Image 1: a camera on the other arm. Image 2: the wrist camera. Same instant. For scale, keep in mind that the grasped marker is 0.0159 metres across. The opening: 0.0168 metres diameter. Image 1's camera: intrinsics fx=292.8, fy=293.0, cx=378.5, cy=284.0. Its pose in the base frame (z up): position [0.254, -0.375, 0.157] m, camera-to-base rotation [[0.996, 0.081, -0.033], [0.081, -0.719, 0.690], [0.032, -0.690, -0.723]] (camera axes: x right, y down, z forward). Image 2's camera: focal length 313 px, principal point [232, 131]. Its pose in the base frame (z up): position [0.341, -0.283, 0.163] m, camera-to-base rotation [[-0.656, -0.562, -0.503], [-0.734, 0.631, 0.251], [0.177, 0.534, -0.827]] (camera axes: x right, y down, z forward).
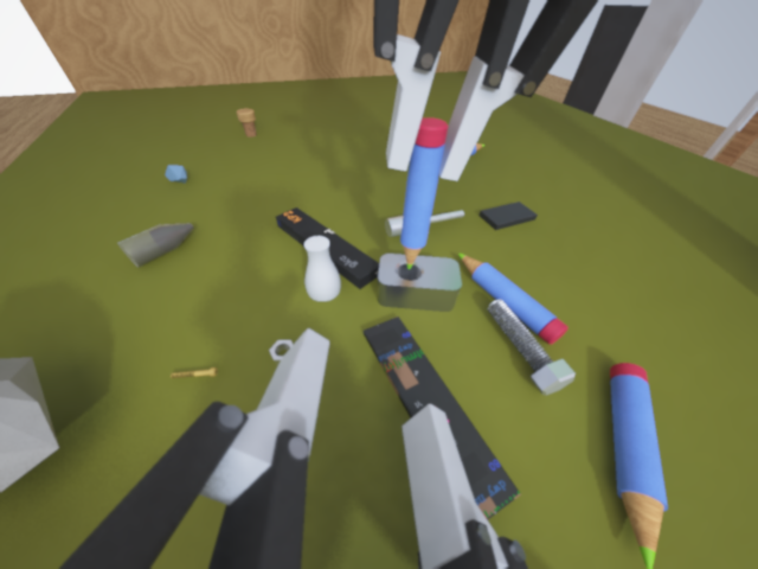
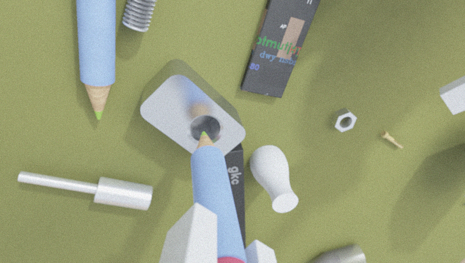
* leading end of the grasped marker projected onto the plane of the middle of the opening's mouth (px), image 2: [203, 132]
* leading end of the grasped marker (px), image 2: [203, 132]
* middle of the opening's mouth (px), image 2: [205, 130]
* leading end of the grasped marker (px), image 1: [409, 268]
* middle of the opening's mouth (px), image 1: [409, 270]
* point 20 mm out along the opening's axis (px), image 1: [412, 247]
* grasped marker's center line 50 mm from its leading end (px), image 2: [213, 200]
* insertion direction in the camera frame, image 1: [-0.03, 0.69, 0.72]
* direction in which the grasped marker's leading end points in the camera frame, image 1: [-0.04, 0.71, 0.71]
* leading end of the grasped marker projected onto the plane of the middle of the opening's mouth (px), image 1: [409, 268]
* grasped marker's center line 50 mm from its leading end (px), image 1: [419, 201]
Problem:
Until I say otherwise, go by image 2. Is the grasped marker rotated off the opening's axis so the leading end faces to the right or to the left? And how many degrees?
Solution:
right, 1°
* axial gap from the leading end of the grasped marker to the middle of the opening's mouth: 0.2 mm
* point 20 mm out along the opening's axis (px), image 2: [209, 152]
